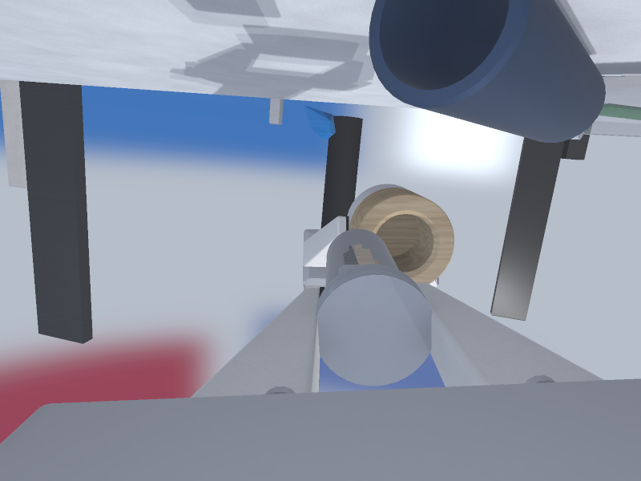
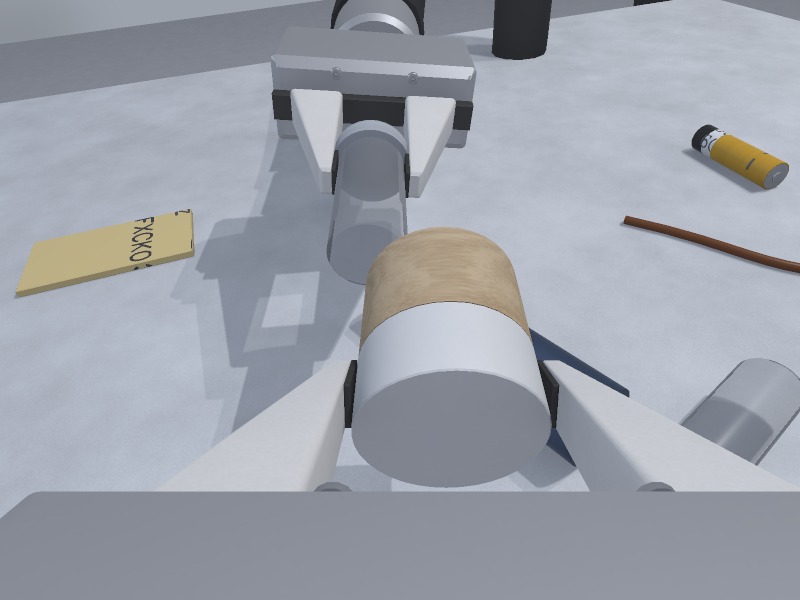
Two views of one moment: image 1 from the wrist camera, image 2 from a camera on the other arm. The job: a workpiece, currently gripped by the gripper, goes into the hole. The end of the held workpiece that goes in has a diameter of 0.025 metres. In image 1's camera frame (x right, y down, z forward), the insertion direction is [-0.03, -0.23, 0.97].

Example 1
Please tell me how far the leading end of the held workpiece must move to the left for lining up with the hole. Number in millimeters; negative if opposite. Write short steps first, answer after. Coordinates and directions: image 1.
Tip at (357, 258), hole at (405, 244)
Gap along the axis ≈ 12.4 mm
Pushed straight in, it lands at (354, 251)
Its miss has a component of 50.2 px to the left
Scale that way ≈ 2.32 px/mm
Offset = 50.2 / 2.32 = 21.6 mm
Answer: -21.6
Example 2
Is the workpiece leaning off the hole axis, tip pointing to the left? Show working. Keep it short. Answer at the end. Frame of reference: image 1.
Tip at (357, 258)
50 mm back along its center line: (369, 307)
If it were straight, that would be at (375, 305)
The difference has a component of 6.2 px to the left
At about 3.51 px/mm, that's 6.2 / 3.51 = 1.8 mm
Its back end leans asin(1.8 / 50) = 2° that way, so its tip points to the right
Answer: No
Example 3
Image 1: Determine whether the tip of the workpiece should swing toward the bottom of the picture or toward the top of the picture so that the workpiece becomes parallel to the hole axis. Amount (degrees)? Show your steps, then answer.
Tip at (357, 258)
50 mm back along its center line: (369, 307)
If it were straight, that would be at (375, 305)
The difference has a component of 2.2 px toward the bottom of the picture
At about 3.31 px/mm, that's 2.2 / 3.31 = 0.7 mm
Its back end leans asin(0.7 / 50) = 1° that way, so its tip points toward the top of the picture
Answer: Down, 1°
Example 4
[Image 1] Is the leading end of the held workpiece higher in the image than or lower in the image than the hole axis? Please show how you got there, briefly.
Tip at (357, 258), hole at (405, 244)
Gap along the axis ≈ 12.4 mm
Pushed straight in, it lands at (354, 251)
Its miss has a component of 5.9 px toward the bottom of the picture
Scale that way ≈ 2.26 px/mm
Offset = 5.9 / 2.26 = 2.6 mm
Answer: Lower
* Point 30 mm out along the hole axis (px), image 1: (422, 264)
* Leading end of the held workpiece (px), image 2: (367, 255)
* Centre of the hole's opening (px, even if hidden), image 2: (440, 289)
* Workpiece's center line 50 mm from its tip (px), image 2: (371, 176)
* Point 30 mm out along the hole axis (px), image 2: (436, 232)
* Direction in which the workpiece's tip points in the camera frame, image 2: [0.03, 0.67, -0.74]
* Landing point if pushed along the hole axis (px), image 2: (365, 281)
